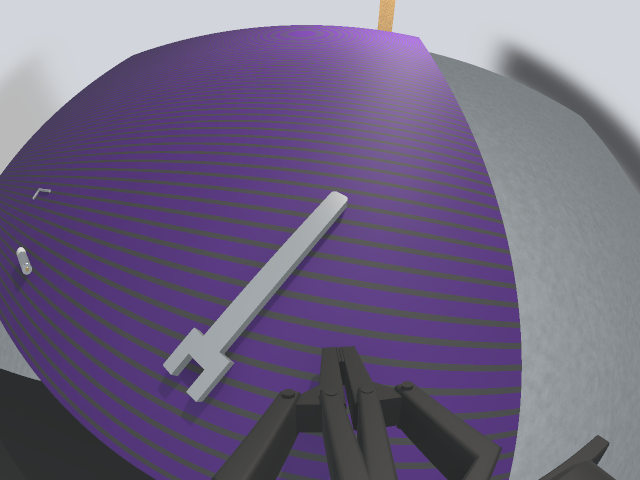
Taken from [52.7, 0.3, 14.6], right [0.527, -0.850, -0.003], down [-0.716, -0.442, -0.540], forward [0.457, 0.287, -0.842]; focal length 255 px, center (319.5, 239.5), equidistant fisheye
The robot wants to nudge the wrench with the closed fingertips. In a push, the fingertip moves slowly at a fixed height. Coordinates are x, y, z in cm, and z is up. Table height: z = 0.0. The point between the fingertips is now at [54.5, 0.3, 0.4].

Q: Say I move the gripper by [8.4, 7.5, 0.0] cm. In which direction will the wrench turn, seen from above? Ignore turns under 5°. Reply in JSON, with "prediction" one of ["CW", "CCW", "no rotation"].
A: {"prediction": "CCW"}

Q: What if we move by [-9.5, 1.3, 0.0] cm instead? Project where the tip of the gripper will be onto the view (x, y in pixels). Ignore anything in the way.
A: [224, 476]

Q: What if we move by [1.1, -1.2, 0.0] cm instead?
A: [368, 352]
